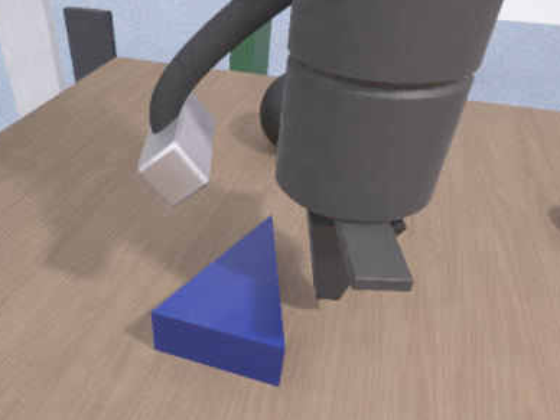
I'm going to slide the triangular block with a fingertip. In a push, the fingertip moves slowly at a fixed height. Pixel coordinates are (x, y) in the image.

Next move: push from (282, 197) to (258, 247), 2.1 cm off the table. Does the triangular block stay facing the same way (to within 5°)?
Yes.
